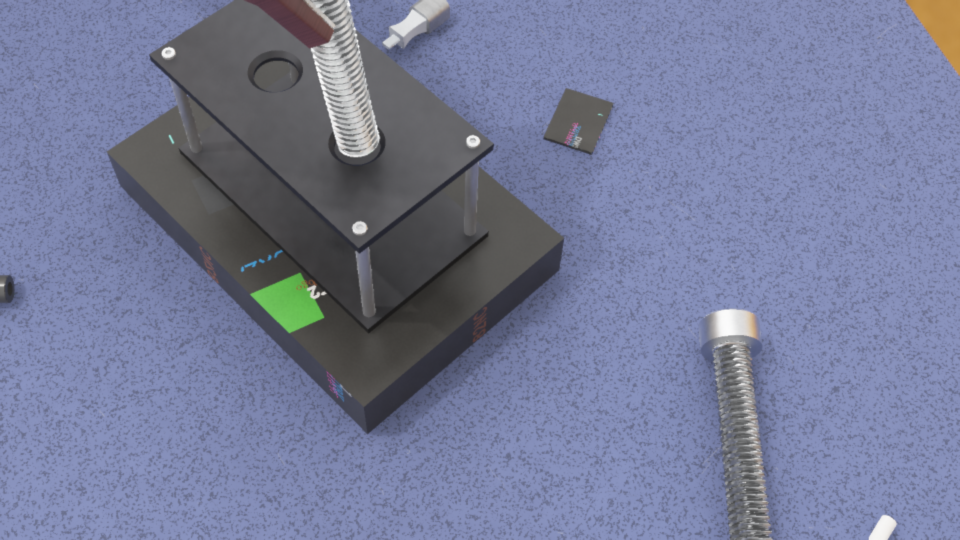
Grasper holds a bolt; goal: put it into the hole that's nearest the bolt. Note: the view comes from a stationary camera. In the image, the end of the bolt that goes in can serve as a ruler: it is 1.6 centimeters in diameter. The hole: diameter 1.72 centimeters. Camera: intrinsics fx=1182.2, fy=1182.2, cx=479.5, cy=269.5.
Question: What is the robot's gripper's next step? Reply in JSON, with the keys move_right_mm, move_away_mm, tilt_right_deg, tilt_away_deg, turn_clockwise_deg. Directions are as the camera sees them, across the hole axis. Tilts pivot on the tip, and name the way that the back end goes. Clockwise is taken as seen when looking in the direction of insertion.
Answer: {"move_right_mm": -0.6, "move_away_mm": 1.0, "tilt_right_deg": 6, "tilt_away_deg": -6, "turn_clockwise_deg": 0}
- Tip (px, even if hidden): (358, 142)
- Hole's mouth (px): (357, 142)
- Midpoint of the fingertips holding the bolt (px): (334, 9)
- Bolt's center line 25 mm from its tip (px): (346, 94)
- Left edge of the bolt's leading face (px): (339, 146)
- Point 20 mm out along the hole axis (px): (353, 108)
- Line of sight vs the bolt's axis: 44 degrees
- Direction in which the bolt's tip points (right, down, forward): [0.09, 0.59, 0.80]
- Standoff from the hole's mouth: 1 mm
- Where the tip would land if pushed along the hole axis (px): (358, 144)
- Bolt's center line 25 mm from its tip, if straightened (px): (354, 99)
